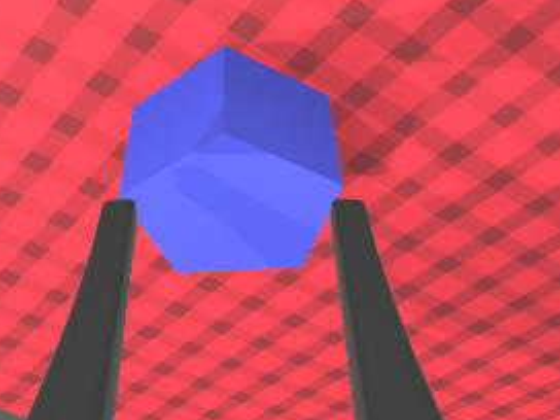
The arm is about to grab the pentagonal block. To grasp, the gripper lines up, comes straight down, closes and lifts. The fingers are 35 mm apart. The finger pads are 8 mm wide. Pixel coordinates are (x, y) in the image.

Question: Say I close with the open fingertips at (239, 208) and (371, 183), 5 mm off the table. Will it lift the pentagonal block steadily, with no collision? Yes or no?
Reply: No
